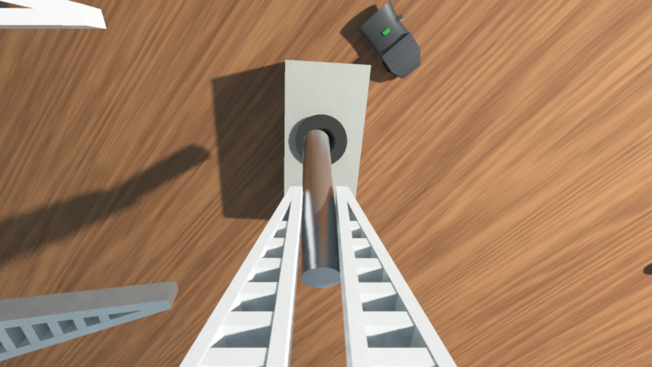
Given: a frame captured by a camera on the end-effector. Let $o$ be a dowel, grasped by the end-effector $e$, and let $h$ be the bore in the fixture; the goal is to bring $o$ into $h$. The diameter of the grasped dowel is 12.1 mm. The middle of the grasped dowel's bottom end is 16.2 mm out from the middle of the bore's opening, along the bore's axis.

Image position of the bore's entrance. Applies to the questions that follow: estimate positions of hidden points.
(321, 141)
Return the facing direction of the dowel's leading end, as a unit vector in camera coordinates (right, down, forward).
[-0.03, -0.70, 0.71]
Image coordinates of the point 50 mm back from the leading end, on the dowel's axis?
(319, 224)
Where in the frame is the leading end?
(316, 140)
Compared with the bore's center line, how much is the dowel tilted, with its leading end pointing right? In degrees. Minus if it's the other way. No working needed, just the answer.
-1.8
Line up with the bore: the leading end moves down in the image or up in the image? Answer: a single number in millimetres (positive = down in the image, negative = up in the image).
4.6
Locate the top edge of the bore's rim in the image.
(321, 130)
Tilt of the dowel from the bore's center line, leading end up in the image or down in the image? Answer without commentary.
Up
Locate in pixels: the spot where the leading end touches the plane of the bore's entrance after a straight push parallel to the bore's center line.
(316, 133)
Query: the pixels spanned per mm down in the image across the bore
1.9
